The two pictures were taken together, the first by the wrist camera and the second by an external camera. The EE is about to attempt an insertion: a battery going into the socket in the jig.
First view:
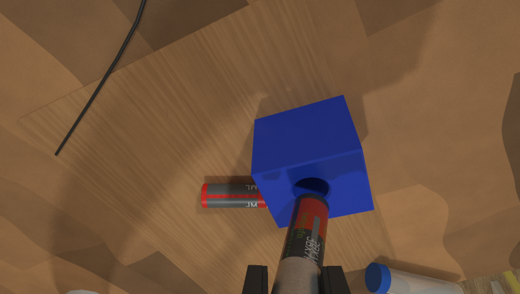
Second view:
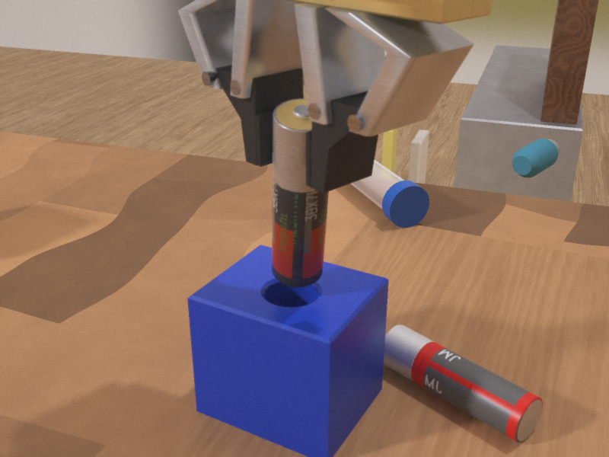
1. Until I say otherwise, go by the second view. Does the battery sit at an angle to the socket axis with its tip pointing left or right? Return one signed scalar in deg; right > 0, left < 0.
-2
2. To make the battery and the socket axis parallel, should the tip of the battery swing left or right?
right
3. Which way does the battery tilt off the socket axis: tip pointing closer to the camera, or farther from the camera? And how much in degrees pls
farther, 16°
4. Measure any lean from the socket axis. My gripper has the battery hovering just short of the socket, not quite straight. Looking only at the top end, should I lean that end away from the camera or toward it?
Away from the camera.
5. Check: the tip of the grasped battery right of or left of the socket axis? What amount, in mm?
right, 2.1 mm
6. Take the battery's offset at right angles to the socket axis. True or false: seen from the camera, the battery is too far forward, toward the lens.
False
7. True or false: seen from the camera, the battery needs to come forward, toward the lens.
True
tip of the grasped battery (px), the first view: (311, 206)
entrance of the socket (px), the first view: (310, 191)
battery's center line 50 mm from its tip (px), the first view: (296, 287)
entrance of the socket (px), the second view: (291, 290)
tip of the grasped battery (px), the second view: (297, 269)
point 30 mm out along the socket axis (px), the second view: (290, 215)
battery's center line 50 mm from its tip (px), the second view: (302, 155)
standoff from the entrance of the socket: 7.7 mm
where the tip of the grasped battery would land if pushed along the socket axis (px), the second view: (297, 288)
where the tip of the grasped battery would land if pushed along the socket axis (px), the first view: (310, 195)
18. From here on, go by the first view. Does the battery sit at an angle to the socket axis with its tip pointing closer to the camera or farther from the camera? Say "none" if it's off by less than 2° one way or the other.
farther
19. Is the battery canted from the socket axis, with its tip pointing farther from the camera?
yes
